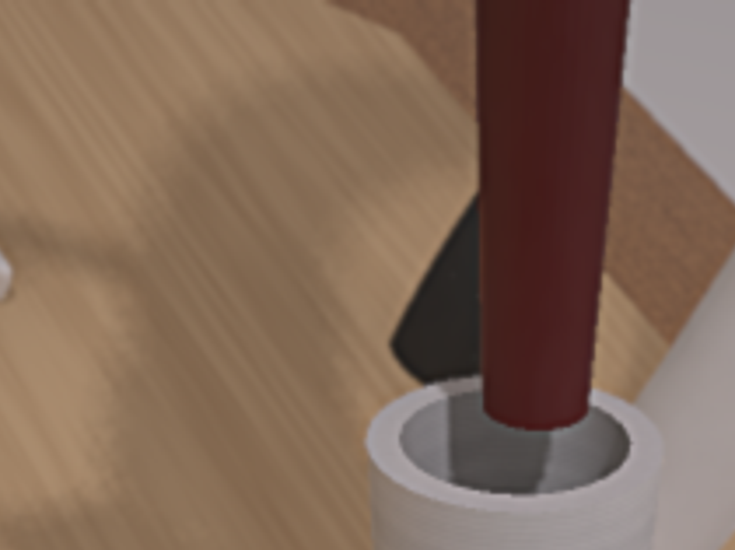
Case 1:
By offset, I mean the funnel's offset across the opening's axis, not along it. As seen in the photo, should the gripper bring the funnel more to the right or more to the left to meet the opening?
It should bring it more to the left.
